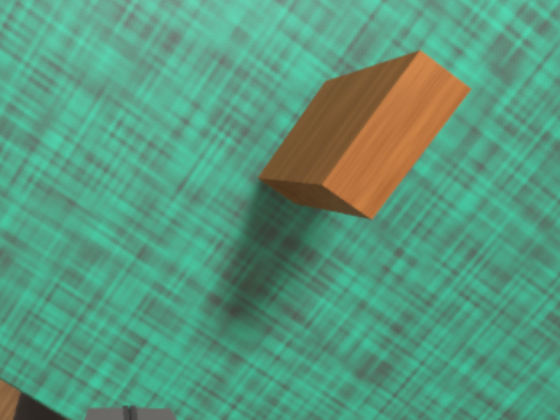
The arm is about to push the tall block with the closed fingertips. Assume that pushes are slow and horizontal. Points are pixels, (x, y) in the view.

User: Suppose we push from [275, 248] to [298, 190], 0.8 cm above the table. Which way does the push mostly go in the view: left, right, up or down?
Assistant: up

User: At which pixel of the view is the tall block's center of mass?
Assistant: [345, 141]

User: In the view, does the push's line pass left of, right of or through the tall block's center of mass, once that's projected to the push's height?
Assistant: Through it

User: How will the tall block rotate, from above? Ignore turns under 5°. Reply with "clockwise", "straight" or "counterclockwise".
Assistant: straight
